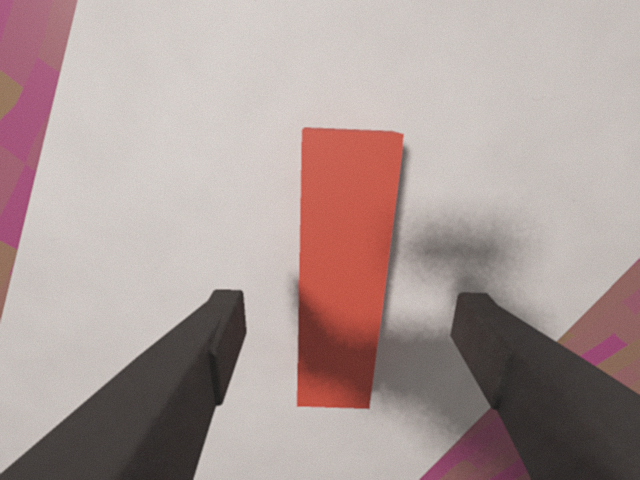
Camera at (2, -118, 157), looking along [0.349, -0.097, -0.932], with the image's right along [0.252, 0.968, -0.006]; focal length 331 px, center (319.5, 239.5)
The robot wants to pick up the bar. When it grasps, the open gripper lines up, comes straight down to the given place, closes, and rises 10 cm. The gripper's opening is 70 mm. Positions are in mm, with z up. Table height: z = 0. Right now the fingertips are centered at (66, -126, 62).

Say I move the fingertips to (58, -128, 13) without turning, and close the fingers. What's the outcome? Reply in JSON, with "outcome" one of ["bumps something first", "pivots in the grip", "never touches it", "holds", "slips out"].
{"outcome": "holds"}
